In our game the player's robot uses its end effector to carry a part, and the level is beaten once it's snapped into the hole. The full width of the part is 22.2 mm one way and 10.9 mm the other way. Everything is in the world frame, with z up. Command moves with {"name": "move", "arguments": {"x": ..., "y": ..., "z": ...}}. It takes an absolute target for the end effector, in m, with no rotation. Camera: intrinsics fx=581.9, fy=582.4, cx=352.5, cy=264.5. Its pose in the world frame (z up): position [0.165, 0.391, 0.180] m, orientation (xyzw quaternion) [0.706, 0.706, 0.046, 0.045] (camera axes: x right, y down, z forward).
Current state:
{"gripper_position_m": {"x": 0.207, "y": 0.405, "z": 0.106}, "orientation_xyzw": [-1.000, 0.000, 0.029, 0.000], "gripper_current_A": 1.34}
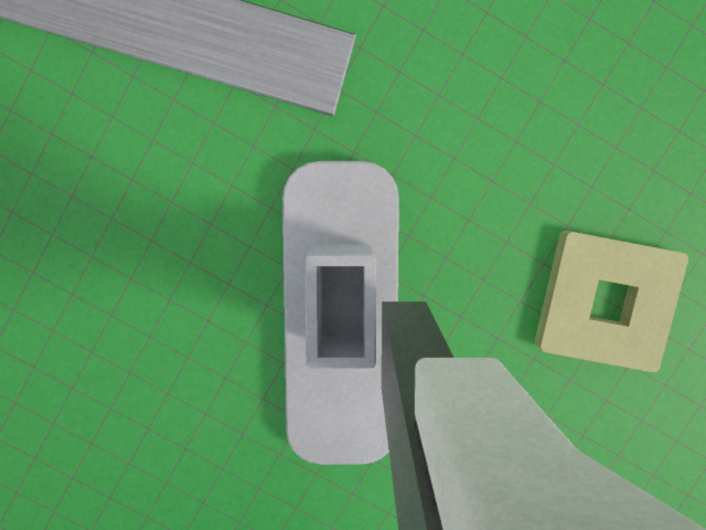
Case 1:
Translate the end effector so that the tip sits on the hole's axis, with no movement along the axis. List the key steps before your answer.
Now at {"x": 0.207, "y": 0.405, "z": 0.106}
Move by {"x": -0.008, "y": -0.016, "z": 0.000}
x: 0.207 - 0.008 = 0.199
y: 0.405 - 0.016 = 0.389
z: 0.106 + 0.000 = 0.106
=> {"name": "move", "arguments": {"x": 0.199, "y": 0.389, "z": 0.106}}
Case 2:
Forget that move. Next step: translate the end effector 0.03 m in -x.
{"name": "move", "arguments": {"x": 0.177, "y": 0.405, "z": 0.106}}
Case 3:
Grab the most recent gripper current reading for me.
1.34 A
